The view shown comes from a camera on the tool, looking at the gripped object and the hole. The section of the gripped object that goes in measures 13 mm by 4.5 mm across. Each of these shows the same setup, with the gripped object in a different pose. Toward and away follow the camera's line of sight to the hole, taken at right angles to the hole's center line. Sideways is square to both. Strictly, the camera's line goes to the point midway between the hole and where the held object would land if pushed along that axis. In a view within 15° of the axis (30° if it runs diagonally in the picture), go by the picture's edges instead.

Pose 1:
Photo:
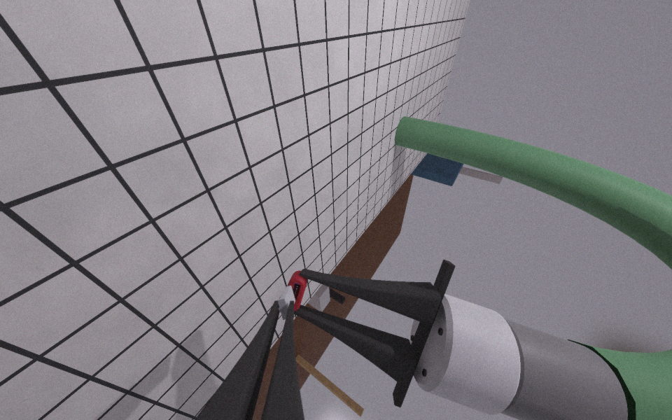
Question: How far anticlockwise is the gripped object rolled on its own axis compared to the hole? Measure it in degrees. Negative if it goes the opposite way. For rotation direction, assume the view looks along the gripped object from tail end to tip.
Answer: 31
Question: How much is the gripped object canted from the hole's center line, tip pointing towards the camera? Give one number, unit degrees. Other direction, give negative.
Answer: -1
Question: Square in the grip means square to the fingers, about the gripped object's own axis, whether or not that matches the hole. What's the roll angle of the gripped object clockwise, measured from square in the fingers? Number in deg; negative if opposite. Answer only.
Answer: -15
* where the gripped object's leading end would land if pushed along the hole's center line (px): x=291, y=290
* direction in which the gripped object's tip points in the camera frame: [0.01, -0.10, 0.99]

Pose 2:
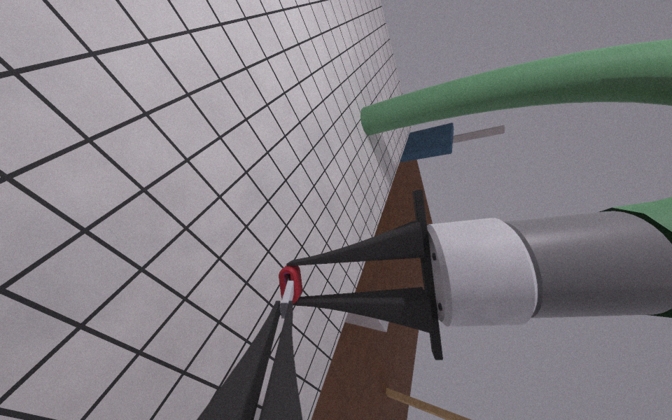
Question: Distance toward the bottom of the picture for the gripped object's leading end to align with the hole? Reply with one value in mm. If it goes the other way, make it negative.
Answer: -1.6
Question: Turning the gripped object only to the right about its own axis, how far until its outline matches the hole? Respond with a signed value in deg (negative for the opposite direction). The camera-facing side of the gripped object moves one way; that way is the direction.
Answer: -11
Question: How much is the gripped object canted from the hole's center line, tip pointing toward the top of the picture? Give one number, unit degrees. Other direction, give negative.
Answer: 22
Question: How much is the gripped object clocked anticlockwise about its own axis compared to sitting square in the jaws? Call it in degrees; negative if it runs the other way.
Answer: -1
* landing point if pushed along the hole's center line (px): x=292, y=284
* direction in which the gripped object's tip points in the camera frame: [0.00, -0.40, 0.92]

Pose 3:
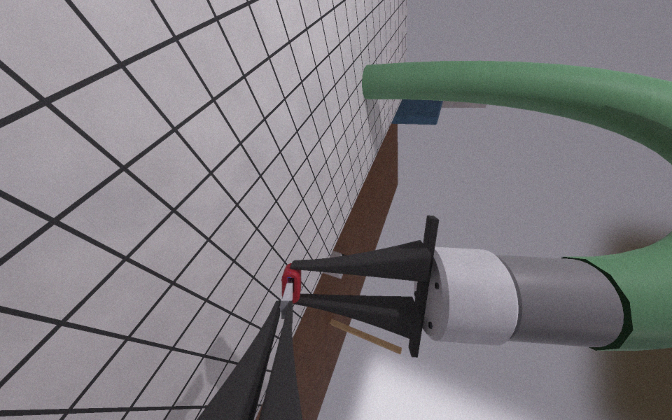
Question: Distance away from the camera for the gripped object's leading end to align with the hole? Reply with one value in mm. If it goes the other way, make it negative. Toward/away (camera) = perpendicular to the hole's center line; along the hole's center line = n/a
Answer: 0.0
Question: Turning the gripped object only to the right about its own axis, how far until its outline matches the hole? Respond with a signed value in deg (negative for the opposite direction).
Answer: 0
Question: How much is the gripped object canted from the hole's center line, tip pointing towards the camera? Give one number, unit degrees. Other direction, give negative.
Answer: 0
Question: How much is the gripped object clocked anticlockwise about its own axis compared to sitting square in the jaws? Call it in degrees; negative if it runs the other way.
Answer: 0
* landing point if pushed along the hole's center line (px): x=290, y=285
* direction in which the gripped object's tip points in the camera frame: [-0.05, -0.25, 0.97]

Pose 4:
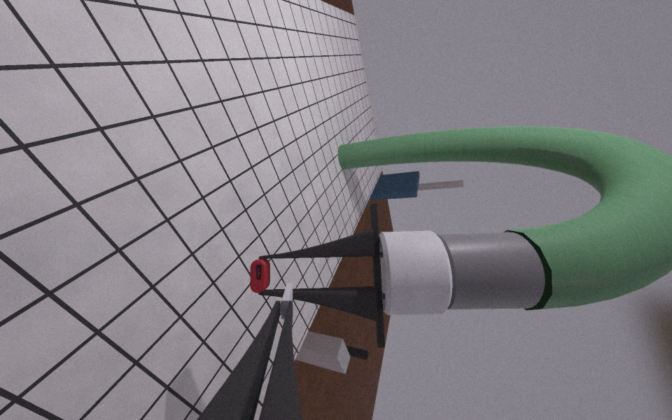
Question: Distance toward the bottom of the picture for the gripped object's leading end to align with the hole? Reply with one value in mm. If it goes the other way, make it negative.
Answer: -9.7
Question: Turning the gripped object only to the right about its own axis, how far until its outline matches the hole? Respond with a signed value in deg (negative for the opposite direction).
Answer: -3
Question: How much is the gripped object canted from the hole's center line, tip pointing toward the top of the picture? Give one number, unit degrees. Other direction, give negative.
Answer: 22
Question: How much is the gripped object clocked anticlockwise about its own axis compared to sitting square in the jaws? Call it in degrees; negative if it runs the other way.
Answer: 0
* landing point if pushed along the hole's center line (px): x=294, y=283
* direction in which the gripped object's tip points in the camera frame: [-0.05, -0.25, 0.97]

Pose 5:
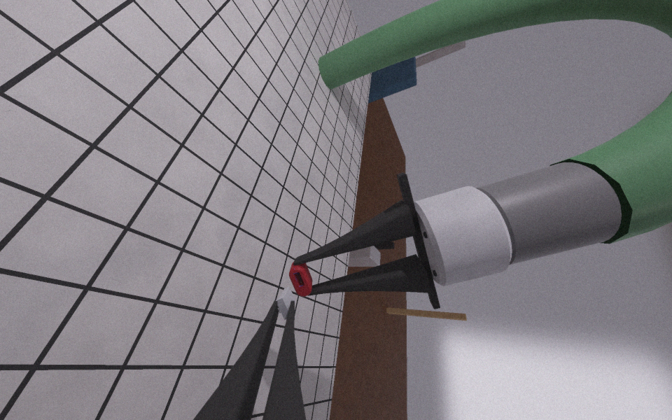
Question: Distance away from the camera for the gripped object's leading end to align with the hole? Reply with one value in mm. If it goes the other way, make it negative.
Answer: -1.2
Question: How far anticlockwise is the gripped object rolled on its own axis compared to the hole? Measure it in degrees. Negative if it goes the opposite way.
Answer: 5
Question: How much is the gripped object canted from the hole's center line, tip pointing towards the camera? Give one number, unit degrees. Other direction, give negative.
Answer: -11
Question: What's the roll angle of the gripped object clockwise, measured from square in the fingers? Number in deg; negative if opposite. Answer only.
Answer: -26
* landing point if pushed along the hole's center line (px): x=293, y=279
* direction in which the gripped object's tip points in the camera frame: [0.00, -0.04, 1.00]

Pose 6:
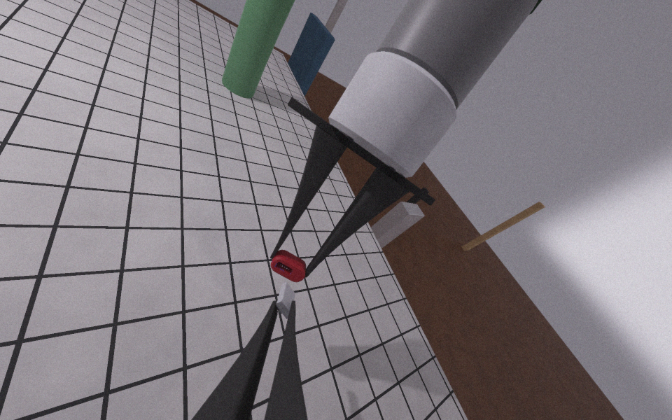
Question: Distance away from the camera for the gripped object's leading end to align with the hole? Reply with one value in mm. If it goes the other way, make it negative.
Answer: -11.5
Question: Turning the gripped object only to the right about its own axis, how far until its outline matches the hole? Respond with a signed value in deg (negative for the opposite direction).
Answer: -28
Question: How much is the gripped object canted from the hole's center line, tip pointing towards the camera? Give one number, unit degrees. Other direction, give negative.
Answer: 6
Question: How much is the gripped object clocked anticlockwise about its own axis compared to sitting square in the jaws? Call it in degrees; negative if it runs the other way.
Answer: 30
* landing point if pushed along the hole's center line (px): x=290, y=282
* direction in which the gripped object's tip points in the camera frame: [-0.06, -0.31, 0.95]

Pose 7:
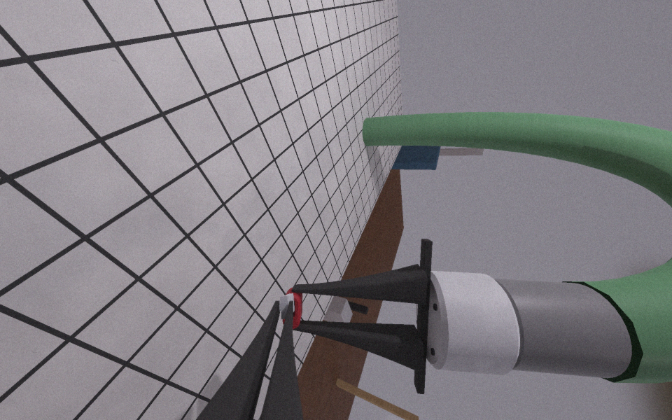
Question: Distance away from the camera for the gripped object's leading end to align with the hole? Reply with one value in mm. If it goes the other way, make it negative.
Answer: 9.4
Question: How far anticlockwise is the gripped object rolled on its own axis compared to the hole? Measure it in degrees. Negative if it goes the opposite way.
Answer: 9
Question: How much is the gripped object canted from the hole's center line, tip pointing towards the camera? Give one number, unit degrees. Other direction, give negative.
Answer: -15
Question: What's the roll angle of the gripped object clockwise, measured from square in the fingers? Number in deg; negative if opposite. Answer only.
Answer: -7
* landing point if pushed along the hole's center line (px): x=292, y=297
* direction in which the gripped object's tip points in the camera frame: [0.01, 0.24, 0.97]
